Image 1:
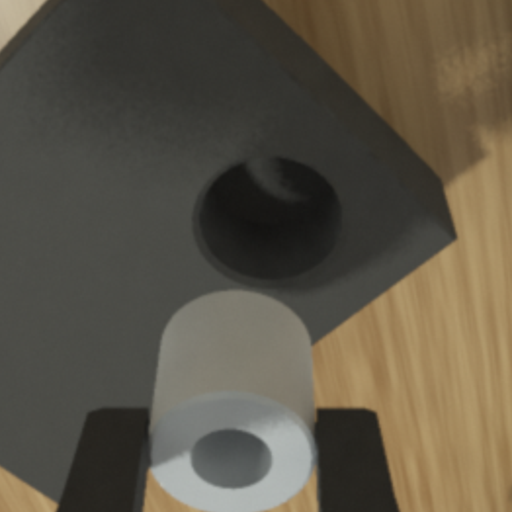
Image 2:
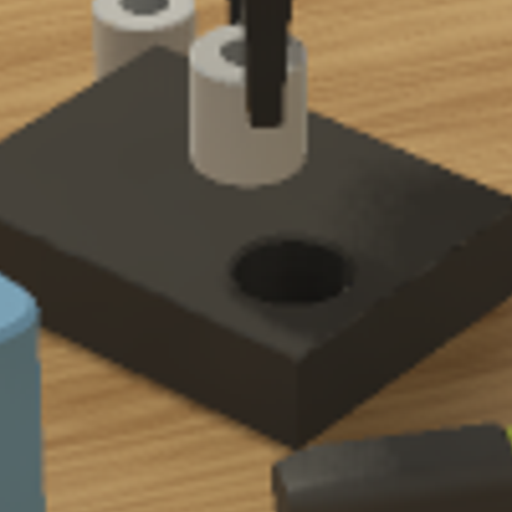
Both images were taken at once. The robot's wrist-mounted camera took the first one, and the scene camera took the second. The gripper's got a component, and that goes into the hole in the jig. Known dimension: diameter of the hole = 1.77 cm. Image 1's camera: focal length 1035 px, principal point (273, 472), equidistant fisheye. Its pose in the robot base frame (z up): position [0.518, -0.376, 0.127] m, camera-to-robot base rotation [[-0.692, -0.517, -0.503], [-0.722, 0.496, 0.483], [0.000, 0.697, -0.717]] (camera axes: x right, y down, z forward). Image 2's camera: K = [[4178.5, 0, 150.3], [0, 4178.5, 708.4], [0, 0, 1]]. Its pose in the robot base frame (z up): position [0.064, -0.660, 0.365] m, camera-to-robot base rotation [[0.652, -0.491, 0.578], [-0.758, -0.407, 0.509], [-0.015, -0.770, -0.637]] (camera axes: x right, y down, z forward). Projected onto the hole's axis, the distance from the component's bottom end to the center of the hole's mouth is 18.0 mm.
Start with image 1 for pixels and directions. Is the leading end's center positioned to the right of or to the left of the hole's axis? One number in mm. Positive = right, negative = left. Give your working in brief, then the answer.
Leading end at (236, 352), hole at (271, 224)
Gap along the axis ≈ 18.0 mm
Pushed straight in, it lands at (240, 266)
Its miss has a component of 29.8 px left
Scale that way ≈ 8.04 px/mm
Offset = 29.8 / 8.04 = 3.7 mm
Final answer: -3.7
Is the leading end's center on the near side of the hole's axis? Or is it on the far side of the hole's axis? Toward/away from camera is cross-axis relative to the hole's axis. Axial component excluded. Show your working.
Image 1: leading end at (236, 352), hole at (271, 224)
Image 2: leading end at (248, 154), hole at (292, 268)
Let g be the gap along the axis, d the offset away from image 1's camera, and s the offset to the right in image 1
s ≈ -3.7 mm
In image 1 it looks 14.5 mm out along the axis: 0.51 g + 0.86 d + 0.02 s = 14.5
In image 2 it looks 16.7 mm out along the axis: 0.83 g - 0.05 d - 0.55 s = 16.7
Solving: g = 18.0 mm, d = 6.2 mm
Final answer: far side
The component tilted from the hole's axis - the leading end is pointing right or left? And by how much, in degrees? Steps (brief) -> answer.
Leading end at (236, 352)
10 mm back along its center line: (233, 410)
If it were straight, that would be at (233, 410)
The difference has a component of 0.0 px right
At about 9.5 px/mm, that's 0.0 / 9.5 = 0.0 mm
Its rear end leans asin(0.0 / 10) = 0° that way
Final answer: 0°
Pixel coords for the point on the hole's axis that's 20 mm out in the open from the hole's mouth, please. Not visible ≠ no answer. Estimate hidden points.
(270, 318)
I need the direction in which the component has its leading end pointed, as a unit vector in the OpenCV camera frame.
[0.00, -0.70, 0.72]
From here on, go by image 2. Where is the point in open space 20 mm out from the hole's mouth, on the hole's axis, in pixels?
(293, 154)
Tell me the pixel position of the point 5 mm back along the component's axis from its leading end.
(248, 125)
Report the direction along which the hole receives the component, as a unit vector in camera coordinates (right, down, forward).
[0.01, 0.77, 0.64]
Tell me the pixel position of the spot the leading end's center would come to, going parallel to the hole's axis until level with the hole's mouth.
(248, 257)
